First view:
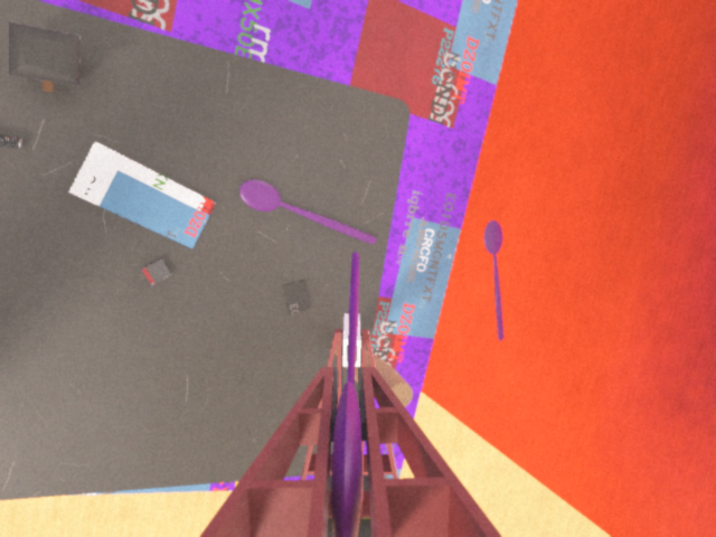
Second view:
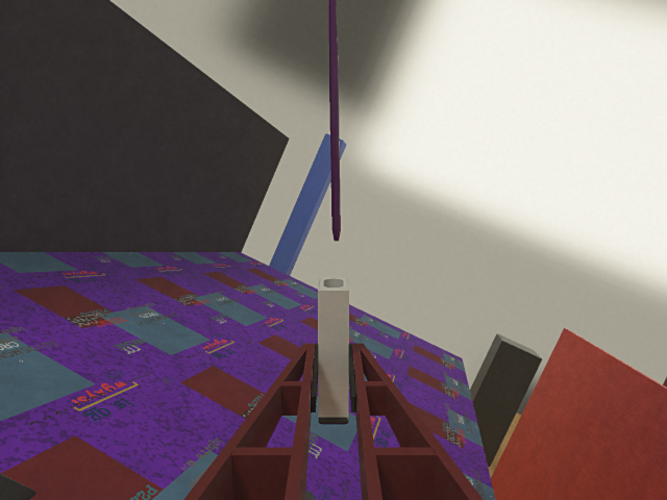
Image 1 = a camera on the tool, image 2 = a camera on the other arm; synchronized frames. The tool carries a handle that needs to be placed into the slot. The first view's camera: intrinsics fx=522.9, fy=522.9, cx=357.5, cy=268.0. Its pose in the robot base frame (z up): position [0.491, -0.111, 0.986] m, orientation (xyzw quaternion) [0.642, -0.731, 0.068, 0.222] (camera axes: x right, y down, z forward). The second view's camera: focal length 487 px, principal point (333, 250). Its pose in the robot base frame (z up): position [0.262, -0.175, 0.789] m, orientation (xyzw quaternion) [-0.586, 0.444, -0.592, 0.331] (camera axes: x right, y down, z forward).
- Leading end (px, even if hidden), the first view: (355, 258)
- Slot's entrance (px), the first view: (351, 353)
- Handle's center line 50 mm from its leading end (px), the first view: (353, 302)
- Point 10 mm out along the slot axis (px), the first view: (351, 362)
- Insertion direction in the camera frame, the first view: [-0.01, -0.26, 0.96]
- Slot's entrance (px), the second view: (333, 283)
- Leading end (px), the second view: (336, 239)
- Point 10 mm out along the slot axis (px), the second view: (333, 247)
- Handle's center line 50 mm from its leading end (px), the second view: (334, 99)
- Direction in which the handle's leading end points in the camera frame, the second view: [0.02, 0.98, 0.22]
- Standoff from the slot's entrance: 5.5 mm
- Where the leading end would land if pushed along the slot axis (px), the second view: (336, 254)
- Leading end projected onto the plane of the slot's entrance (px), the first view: (355, 255)
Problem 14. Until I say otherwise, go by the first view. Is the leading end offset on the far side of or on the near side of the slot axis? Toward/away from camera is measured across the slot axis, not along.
Near side
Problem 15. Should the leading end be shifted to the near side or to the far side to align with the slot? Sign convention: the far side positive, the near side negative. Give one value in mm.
47.8
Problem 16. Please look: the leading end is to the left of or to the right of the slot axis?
Right
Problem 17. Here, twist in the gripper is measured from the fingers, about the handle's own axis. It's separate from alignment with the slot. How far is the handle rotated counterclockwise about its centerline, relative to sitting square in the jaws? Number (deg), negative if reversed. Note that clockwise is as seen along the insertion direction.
0.1
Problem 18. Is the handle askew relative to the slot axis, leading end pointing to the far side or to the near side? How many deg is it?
Near side, 3.8°
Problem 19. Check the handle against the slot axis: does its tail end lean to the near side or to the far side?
Far side
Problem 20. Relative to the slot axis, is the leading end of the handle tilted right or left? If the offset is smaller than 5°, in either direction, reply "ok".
ok
